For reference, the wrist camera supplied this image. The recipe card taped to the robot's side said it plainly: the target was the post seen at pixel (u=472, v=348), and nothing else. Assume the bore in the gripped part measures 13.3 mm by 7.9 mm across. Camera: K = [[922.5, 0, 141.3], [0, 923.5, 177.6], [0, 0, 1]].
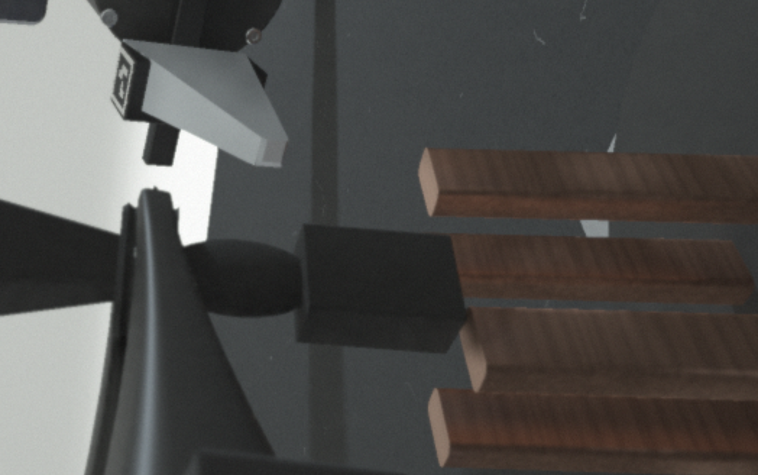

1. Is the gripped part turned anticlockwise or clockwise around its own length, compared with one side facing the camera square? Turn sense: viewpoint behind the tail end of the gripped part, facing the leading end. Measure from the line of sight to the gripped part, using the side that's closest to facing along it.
Anticlockwise

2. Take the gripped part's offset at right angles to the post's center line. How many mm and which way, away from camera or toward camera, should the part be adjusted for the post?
7.1 mm toward the camera.

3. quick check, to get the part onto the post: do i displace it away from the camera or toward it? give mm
toward the camera, 7.1 mm

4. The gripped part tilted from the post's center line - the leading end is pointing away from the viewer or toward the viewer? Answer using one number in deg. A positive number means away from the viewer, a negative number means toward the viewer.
2

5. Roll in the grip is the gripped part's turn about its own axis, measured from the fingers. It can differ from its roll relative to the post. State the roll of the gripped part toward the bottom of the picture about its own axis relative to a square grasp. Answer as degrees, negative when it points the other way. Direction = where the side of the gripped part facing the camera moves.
6

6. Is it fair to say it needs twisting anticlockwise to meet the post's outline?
Yes

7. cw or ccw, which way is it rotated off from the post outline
cw

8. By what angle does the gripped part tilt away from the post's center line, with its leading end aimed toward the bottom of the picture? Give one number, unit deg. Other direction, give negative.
3

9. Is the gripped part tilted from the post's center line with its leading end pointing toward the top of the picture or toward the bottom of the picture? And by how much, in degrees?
Down, 3 deg
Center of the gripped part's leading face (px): [448, 294]
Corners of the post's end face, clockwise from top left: [469, 301], [488, 369], [475, 397], [458, 329]
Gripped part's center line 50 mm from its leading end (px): [147, 270]
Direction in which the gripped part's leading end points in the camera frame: [1.00, 0.08, 0.01]
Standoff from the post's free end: 1.4 mm
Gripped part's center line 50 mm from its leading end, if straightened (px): [146, 285]
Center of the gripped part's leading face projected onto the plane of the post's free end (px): [456, 294]
